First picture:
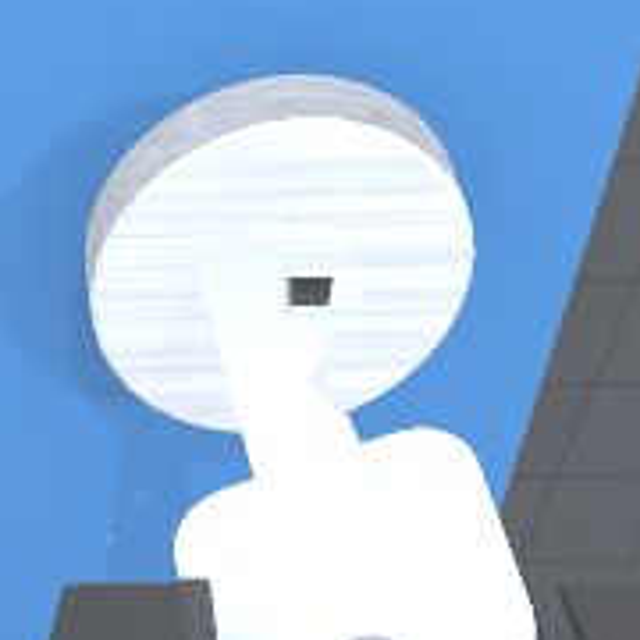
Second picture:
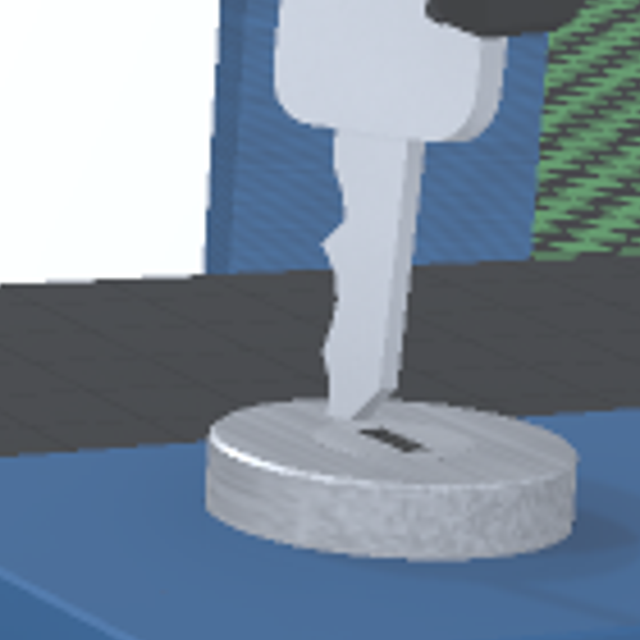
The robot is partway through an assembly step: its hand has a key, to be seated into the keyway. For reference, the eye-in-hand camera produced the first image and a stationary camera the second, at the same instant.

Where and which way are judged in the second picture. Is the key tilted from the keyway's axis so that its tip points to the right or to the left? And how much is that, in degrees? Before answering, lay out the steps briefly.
Tip at (347, 417)
30 mm back along its center line: (388, 58)
If it were straight, that would be at (371, 62)
The difference has a component of 15.9 px to the right
At about 12.17 px/mm, that's 15.9 / 12.17 = 1.3 mm
Its rear end leans asin(1.3 / 30) = 2° that way, so its tip points to the left
=> Left, 2°

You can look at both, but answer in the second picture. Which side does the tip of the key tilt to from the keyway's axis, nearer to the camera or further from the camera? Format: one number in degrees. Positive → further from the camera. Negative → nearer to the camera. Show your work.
If it were straight, the key would be seen about 77° from end-on
It's seen about 84° from end-on
Its rear end leans 84 - 77 = 7° further from the camera, so its tip points nearer to the camera
=> -7

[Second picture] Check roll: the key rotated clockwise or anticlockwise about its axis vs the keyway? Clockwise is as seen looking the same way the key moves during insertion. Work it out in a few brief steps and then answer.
Across its tip, its midline runs from (336, 415) to (358, 419)
Matched to the keyway, that would run from (339, 415) to (354, 419)
So it's rolled about 21° anticlockwise
=> Anticlockwise

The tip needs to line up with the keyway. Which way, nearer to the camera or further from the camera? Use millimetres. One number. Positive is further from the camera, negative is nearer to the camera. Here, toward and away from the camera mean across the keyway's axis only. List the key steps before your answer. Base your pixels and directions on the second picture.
The second picture: tip at (347, 417), keyway at (393, 440)
The first picture: tip at (242, 240), keyway at (281, 291)
Let g be the gap along the axis, d the offset away from the second picture's camera, and s the offset to the right in the second picture
s ≈ -4.0 mm
In the second picture it looks 1.6 mm out along the axis: 0.97 g + 0.23 d = 1.6
In the first picture it looks -2.0 mm across the axis (right is positive): 0.63 d - 0.78 s = -2.0
Solving: g = 3.6 mm, d = -8.1 mm
=> 8.1
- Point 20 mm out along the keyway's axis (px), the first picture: (321, 459)
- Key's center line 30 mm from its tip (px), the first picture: (333, 545)
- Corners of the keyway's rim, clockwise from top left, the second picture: (353, 430), (382, 428), (433, 450), (404, 452)
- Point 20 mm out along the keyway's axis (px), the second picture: (410, 209)
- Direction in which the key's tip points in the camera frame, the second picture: [-0.10, 0.98, 0.14]
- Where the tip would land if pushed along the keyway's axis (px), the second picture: (344, 459)
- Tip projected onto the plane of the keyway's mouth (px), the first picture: (236, 212)
